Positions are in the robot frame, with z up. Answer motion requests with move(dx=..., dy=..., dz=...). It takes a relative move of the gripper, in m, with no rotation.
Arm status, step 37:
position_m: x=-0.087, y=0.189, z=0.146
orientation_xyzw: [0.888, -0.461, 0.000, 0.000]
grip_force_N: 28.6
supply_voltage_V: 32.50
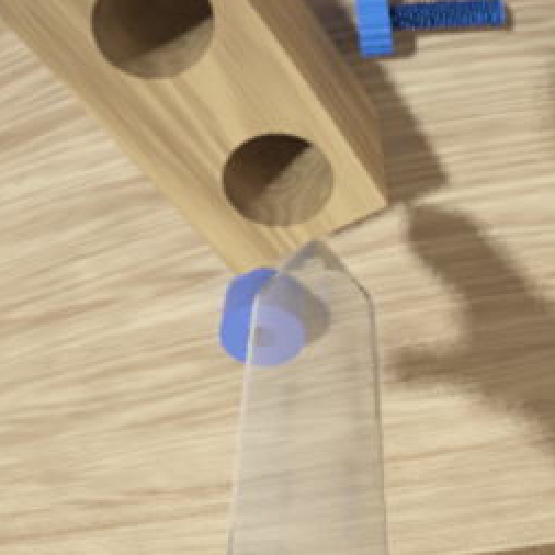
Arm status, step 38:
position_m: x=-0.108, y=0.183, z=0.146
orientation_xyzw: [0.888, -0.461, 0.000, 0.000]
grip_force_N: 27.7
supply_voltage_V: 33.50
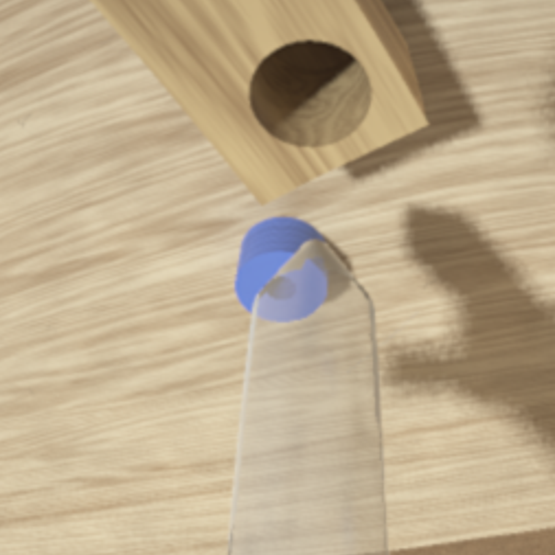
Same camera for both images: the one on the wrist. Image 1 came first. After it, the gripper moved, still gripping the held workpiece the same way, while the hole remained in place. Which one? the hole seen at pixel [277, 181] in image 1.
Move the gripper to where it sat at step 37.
move(dx=0.021, dy=0.006, dz=0.000)

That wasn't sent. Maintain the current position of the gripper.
move(dx=0.000, dy=0.000, dz=0.000)

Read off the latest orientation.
[0.888, -0.461, 0.000, 0.000]
